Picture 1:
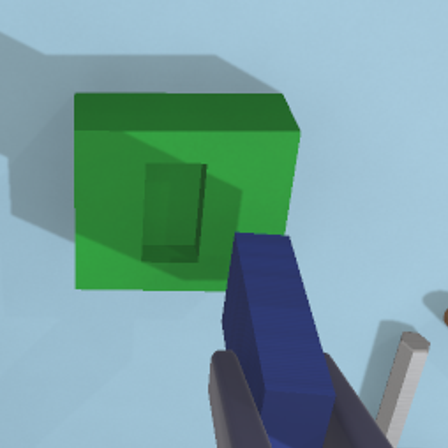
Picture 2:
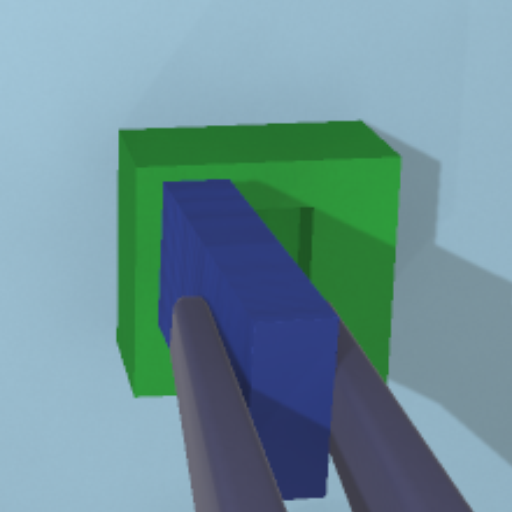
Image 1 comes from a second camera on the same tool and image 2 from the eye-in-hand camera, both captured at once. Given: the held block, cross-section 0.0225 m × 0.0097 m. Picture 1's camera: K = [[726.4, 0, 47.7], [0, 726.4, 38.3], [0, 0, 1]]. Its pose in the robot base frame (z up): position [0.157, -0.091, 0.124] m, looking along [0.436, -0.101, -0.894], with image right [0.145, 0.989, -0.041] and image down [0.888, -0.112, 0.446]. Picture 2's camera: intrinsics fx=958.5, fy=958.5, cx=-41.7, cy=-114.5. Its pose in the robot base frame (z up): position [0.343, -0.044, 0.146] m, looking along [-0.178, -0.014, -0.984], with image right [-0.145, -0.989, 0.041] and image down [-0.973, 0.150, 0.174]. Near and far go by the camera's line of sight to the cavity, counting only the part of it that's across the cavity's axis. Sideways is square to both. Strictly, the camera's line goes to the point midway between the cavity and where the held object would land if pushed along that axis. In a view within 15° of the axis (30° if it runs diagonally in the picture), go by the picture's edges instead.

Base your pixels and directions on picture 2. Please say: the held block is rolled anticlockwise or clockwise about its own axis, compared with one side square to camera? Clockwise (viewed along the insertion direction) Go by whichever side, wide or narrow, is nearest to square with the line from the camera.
Clockwise
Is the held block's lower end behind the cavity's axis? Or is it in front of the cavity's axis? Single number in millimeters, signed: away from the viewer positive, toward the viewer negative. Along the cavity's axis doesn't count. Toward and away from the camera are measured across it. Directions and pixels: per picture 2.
-15
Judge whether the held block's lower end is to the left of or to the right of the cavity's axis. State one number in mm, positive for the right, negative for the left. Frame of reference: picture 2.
-8
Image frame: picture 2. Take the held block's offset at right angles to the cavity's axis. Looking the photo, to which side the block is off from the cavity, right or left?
Left
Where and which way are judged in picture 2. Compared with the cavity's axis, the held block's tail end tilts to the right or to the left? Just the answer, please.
Right
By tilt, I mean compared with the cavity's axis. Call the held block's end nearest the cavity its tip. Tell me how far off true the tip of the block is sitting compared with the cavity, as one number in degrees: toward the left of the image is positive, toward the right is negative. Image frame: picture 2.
2.8°
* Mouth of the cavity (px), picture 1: [172, 214]
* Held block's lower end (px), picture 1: [254, 279]
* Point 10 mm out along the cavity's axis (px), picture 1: [179, 251]
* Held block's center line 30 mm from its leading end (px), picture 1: [285, 427]
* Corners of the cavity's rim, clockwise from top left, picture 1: [145, 163], [207, 163], [198, 262], [141, 262]
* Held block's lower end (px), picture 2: [193, 252]
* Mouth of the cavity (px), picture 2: [274, 280]
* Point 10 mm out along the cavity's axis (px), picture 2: [299, 320]
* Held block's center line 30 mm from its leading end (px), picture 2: [280, 395]
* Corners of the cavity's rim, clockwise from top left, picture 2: [240, 209], [313, 206], [307, 349], [236, 352]
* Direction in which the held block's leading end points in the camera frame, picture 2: [-0.09, -0.17, 0.98]
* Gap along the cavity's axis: 7 mm
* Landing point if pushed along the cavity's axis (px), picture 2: [180, 227]
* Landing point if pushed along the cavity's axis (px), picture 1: [246, 253]
